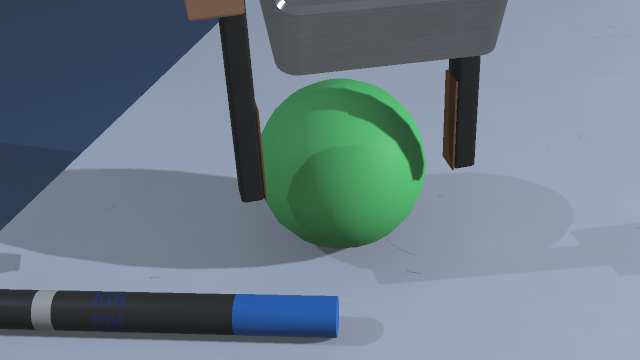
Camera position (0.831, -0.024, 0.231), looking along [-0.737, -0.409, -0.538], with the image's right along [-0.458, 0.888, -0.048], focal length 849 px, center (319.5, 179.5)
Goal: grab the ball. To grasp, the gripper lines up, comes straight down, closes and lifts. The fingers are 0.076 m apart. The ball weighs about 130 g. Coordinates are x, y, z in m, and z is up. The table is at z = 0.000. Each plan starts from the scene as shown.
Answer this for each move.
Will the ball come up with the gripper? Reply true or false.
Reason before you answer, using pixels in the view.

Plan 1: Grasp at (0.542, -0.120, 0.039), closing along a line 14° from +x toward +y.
Open fingertips: (443, 227) and (461, 130)
Their height above the table: 0.039 m
Way in: clear.
Between the pads: nothing. They close 0.007 m to the side of it.
Answer: false

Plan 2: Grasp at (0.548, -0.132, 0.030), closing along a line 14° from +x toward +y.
Open fingertips: (409, 246) and (432, 147)
Their height above the table: 0.030 m
Way in: clear.
The fingers overlap it by 0.026 m from their tips.
They only catch its edge, so the first finger pushes it aside.
Answer: false
